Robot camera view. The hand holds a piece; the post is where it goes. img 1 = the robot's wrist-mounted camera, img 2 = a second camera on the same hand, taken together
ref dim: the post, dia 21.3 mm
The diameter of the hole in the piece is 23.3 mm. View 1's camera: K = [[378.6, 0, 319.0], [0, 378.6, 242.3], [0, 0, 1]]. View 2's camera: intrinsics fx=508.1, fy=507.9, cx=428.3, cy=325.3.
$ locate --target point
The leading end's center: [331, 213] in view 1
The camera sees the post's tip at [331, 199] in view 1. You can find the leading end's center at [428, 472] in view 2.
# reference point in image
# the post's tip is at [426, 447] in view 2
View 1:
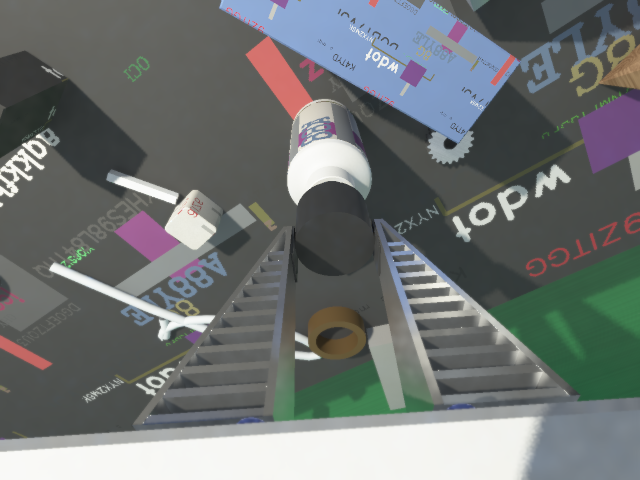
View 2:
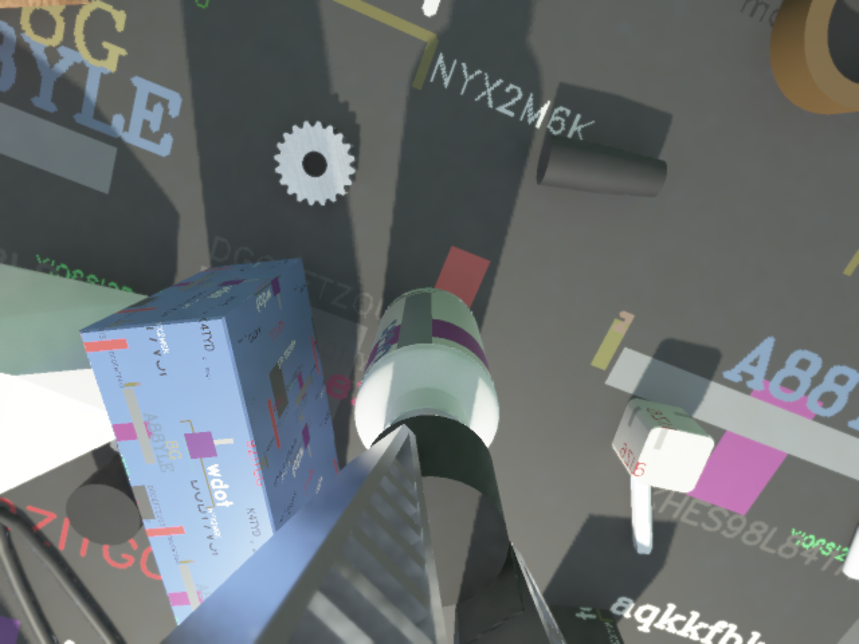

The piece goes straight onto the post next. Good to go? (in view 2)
Yes. It's lined up and straight, so push it straight on.
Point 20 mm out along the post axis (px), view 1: [334, 226]
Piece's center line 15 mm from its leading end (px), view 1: [333, 234]
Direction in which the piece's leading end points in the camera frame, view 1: [-0.03, -0.59, 0.80]
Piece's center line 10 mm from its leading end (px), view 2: [428, 502]
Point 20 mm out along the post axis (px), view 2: [425, 502]
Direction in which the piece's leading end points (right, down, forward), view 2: [0.00, -0.31, 0.95]
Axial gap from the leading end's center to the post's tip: 10 mm
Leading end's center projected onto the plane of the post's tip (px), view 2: [428, 448]
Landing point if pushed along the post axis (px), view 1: [330, 200]
